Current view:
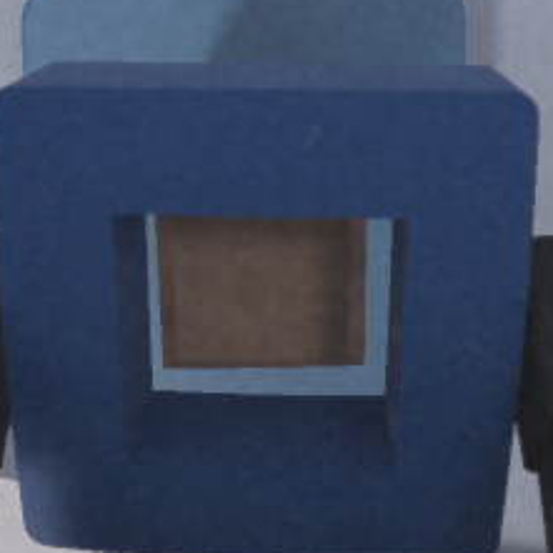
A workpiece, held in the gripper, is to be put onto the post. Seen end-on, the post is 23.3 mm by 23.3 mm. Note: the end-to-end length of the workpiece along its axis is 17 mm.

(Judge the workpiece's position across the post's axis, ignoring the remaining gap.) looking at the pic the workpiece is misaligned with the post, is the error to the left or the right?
to the right

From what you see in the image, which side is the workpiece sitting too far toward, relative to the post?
The right

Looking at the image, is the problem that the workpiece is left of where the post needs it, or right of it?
It's right of it.

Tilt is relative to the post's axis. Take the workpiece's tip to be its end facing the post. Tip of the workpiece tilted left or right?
Right
